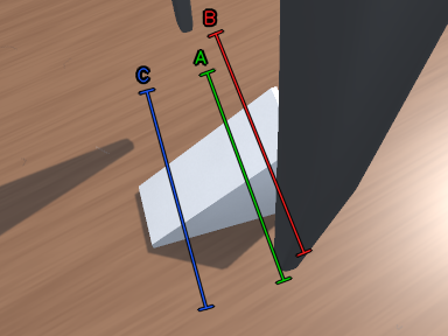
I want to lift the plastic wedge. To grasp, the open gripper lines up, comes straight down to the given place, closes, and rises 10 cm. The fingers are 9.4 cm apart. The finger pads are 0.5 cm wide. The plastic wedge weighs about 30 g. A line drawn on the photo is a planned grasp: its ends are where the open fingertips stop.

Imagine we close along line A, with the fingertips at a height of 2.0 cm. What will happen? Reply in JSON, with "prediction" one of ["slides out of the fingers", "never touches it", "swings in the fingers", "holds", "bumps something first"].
{"prediction": "holds"}
